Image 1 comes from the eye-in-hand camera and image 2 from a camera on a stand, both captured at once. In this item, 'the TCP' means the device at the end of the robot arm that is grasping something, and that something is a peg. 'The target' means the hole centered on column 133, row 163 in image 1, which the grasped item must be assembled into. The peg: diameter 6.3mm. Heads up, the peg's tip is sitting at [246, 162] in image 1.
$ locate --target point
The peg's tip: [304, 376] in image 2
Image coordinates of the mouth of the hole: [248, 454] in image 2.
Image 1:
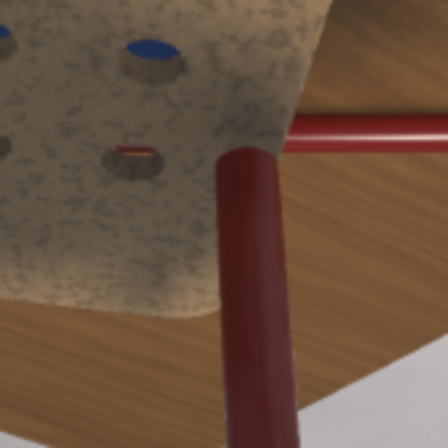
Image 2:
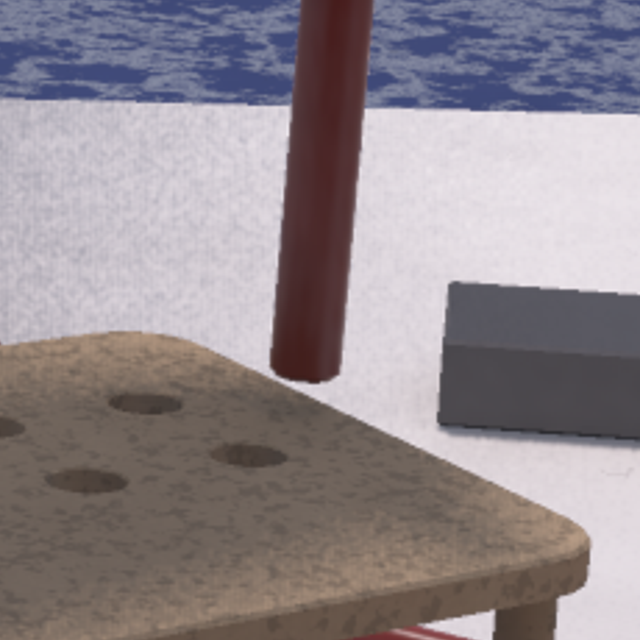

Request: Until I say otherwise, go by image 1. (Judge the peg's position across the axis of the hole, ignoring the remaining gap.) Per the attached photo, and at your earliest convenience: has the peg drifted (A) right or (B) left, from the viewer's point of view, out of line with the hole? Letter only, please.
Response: A
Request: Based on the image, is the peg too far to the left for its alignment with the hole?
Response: No
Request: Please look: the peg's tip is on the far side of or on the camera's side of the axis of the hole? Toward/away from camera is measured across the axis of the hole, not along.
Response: camera's side
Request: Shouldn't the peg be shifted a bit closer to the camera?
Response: No
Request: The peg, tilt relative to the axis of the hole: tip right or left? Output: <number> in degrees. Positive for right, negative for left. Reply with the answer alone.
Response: -3
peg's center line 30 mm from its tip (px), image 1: [262, 442]
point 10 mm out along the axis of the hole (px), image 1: [126, 245]
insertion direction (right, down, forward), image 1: [0.00, -0.73, 0.68]
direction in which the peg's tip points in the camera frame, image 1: [-0.06, -0.72, 0.69]
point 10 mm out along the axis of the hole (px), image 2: [254, 340]
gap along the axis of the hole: 3.5 mm
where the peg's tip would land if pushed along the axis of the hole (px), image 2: [302, 414]
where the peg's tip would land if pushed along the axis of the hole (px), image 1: [246, 133]
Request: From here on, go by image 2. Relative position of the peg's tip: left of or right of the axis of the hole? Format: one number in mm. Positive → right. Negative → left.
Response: 4.4
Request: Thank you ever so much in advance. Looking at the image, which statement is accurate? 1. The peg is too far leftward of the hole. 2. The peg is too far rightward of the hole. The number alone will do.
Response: 2
